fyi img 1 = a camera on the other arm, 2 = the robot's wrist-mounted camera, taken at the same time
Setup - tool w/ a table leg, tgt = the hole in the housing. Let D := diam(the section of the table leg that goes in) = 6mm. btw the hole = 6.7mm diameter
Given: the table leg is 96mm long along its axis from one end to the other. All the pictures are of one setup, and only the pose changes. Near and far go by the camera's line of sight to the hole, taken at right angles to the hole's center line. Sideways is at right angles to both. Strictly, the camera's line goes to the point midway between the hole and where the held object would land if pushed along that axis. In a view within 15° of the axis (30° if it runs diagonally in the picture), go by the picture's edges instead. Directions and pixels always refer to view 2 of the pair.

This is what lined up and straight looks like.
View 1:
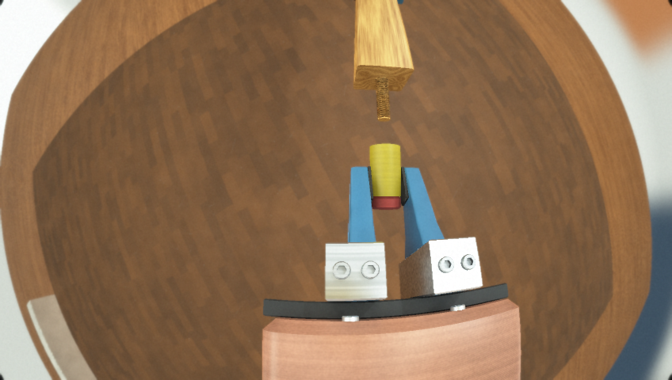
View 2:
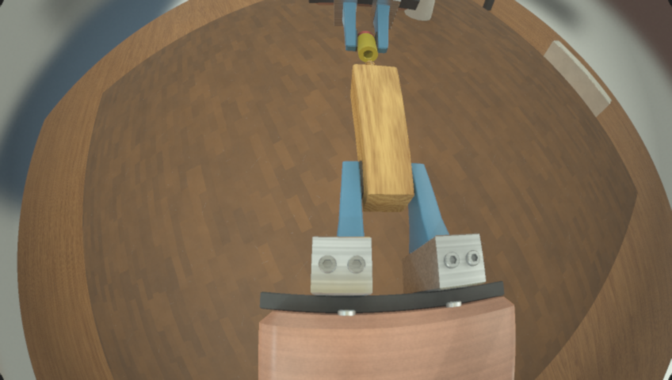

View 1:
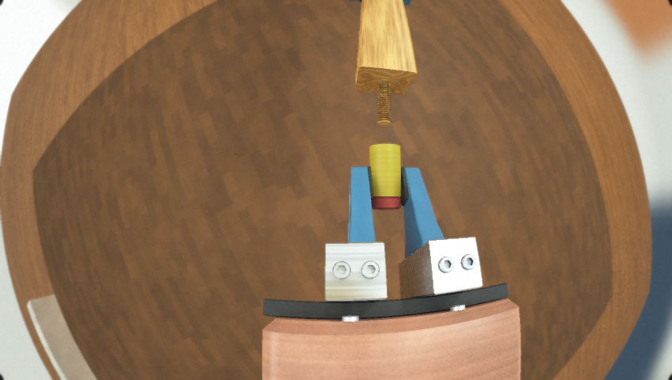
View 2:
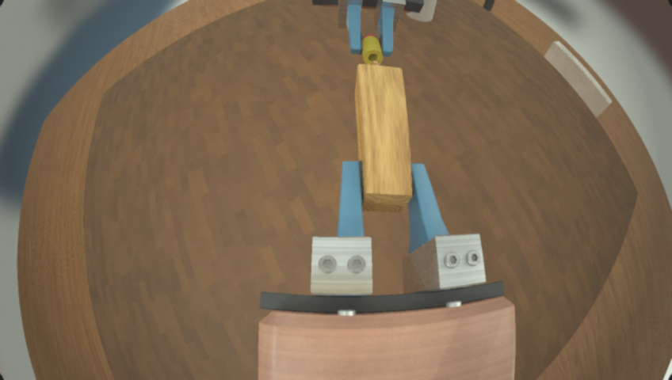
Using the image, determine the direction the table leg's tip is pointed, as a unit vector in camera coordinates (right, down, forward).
[0.06, -0.89, 0.45]
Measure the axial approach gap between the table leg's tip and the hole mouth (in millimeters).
10 mm

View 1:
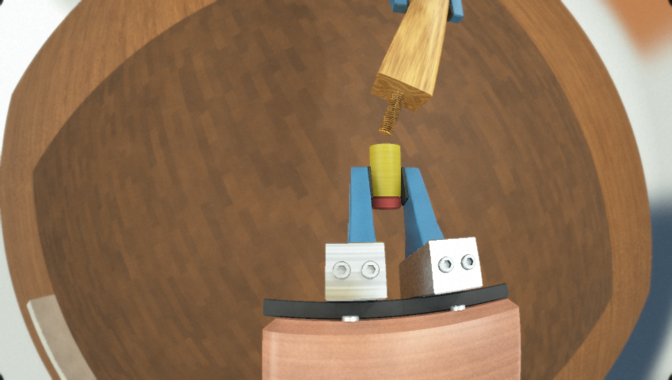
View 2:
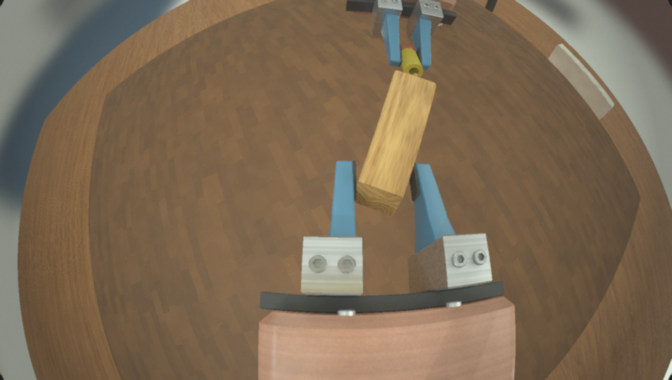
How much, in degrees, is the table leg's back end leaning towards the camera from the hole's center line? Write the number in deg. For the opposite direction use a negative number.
13.2
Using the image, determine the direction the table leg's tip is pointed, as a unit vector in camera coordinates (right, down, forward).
[0.37, -0.81, 0.46]
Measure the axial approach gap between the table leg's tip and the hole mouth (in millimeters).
6 mm
